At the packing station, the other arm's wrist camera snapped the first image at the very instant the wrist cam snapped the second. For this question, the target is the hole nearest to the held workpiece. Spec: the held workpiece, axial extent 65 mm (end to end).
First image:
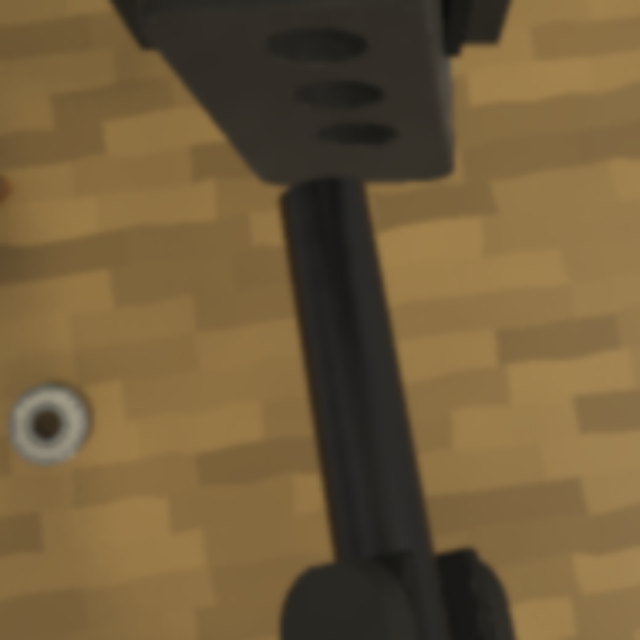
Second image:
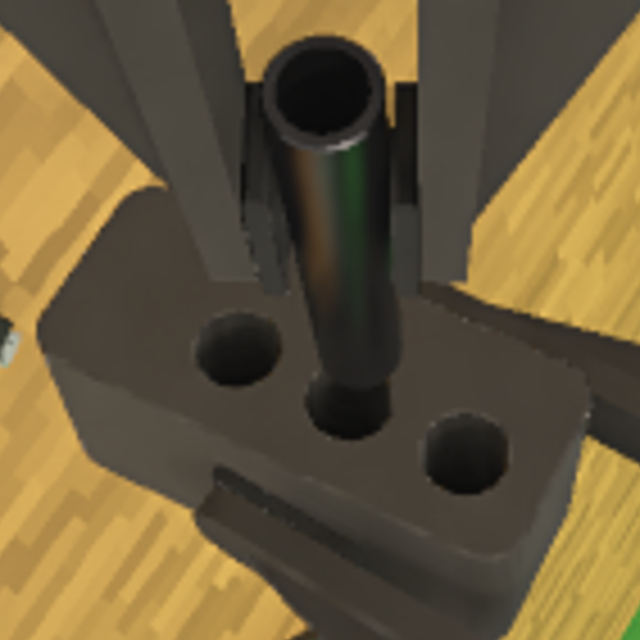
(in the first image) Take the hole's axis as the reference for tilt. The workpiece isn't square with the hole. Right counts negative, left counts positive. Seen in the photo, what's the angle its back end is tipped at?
-9°

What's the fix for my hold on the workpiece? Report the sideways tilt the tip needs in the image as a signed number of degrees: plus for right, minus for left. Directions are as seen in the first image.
9°

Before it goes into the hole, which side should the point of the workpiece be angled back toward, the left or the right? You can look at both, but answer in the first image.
It should be angled back toward the right.

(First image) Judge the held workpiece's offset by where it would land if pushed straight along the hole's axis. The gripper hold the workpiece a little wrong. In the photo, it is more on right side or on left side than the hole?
Left side

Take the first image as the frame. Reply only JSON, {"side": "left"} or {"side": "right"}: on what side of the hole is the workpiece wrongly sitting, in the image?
{"side": "left"}

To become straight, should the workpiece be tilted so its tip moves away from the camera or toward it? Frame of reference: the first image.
It should be tilted so its tip moves toward the camera.

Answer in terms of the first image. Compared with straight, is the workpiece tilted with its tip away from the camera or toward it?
It's tilted with its tip away from the camera.

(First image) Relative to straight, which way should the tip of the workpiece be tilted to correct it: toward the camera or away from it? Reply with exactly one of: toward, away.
toward
